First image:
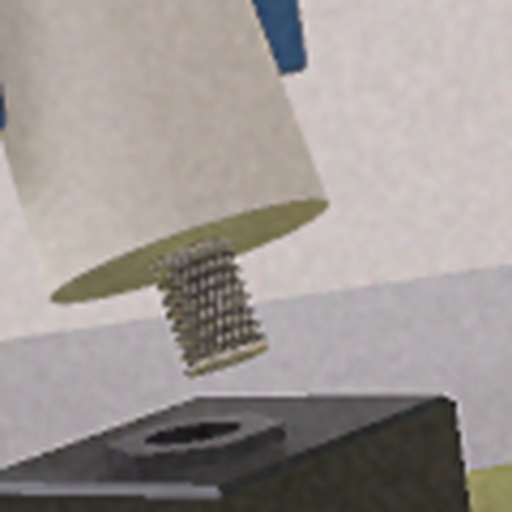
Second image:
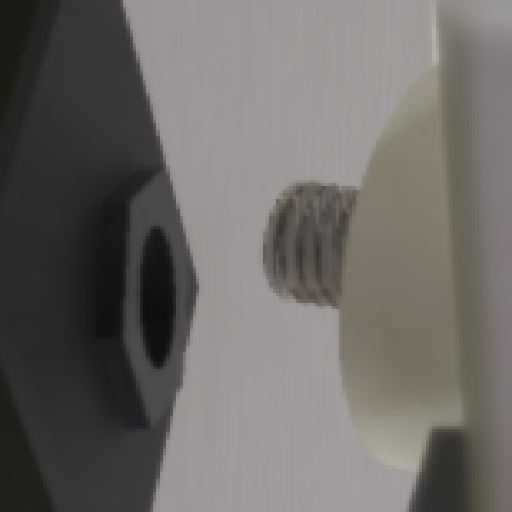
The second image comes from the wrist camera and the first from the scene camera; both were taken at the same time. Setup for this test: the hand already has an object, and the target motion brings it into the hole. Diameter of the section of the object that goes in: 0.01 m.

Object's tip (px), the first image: (228, 362)
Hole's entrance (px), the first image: (193, 433)
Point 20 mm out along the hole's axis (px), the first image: (166, 257)
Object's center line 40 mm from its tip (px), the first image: (111, 24)
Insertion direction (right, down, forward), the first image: [0.14, 0.99, 0.08]
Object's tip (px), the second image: (291, 239)
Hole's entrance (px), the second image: (157, 297)
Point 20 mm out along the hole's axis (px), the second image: (417, 295)
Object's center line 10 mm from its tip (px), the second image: (403, 258)
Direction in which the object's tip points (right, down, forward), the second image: [-0.94, -0.17, 0.29]
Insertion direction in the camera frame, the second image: [-1.00, 0.01, 0.02]
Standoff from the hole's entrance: 8.6 mm
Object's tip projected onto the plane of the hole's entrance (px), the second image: (184, 240)
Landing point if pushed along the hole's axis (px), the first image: (239, 439)
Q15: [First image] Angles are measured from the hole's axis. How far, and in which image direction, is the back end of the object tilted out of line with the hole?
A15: 10° to the left
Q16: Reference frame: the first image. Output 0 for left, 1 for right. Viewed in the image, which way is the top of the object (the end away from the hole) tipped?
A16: 0
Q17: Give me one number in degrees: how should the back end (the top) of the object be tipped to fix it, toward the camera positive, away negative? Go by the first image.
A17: +16°
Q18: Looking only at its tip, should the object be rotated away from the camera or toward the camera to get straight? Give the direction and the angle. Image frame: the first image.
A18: Away from the camera, 16°
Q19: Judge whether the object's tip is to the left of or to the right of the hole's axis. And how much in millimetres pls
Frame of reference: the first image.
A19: Right, 5.0 mm
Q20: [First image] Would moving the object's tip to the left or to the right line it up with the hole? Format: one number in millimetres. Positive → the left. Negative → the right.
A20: 5.0
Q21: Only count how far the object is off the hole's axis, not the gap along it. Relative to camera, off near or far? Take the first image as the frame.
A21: Near
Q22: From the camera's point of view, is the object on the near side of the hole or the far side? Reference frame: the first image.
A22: The near side.
